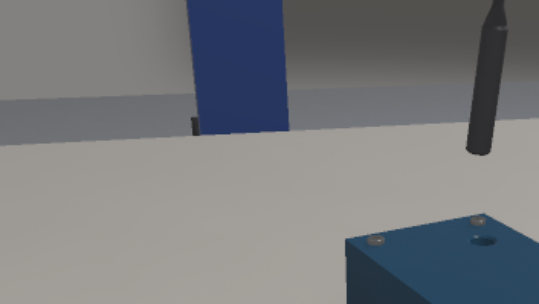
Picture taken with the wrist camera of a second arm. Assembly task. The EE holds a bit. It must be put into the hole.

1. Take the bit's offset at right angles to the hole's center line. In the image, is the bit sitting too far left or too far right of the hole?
Left
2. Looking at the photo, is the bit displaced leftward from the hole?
Yes
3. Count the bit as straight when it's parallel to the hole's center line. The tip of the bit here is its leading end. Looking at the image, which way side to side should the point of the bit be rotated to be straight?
Right
